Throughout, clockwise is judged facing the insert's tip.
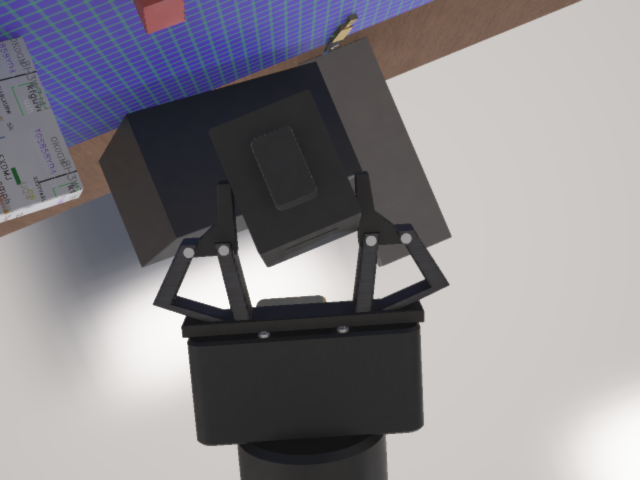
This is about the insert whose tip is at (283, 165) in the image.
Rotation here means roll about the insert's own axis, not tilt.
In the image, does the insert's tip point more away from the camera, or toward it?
Toward

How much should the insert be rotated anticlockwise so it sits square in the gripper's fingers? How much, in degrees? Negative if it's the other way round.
-19

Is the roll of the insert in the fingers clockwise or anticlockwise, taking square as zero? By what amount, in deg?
19 deg anticlockwise
